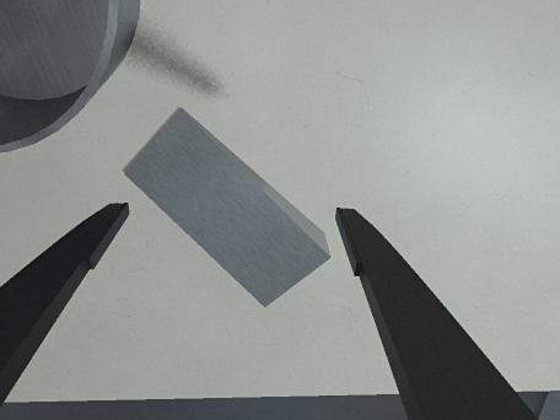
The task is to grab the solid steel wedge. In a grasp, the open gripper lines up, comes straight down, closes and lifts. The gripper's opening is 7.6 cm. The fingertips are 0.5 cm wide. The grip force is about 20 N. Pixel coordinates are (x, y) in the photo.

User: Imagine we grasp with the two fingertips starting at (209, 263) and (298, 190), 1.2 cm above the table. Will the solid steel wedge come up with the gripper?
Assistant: Yes.
